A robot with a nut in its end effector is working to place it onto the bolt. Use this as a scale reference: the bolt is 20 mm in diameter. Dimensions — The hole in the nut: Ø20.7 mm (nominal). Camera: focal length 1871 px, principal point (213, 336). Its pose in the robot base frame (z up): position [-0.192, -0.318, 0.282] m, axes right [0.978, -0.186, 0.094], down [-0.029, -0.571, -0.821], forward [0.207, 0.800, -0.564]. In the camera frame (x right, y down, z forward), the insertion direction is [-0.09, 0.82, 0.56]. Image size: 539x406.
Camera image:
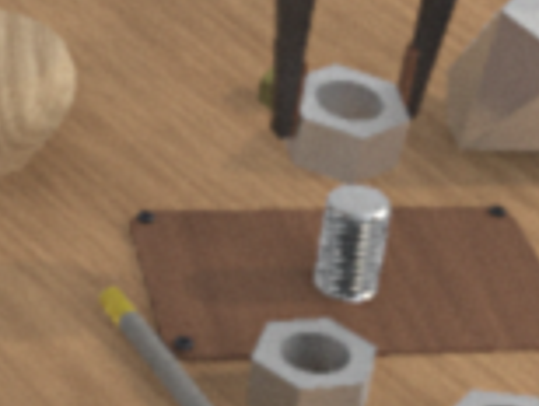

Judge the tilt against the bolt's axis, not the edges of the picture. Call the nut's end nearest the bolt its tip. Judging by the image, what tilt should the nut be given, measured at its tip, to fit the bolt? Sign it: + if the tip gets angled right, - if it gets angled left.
4.3°
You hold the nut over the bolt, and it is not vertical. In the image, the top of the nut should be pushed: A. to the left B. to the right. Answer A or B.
A
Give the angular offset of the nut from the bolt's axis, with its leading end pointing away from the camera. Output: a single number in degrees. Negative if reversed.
6.4
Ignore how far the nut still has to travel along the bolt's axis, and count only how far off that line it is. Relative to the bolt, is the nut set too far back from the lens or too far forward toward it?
Too far forward toward the lens, 4 mm.
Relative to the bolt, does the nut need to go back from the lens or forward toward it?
Back from the lens, 4 mm.
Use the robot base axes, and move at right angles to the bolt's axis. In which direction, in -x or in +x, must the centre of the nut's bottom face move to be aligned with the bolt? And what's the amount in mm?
+x, 10 mm
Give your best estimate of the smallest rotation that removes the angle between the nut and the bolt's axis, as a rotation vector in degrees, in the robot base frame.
[-7, -2, 0]
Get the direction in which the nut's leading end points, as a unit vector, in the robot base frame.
[-0.04, 0.13, -0.99]
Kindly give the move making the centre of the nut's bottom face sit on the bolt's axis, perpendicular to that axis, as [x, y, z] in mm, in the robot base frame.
[9.6, 1.1, 0.0]
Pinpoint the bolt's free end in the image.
(359, 200)
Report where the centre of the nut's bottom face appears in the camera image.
(338, 147)
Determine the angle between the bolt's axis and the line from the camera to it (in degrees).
60.4 degrees
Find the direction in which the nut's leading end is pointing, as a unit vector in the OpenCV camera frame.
[-0.15, 0.74, 0.65]
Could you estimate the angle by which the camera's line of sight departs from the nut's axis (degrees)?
55.6 degrees
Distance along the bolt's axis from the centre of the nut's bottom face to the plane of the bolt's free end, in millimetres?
19 mm
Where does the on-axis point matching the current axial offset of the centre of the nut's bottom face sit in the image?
(368, 145)
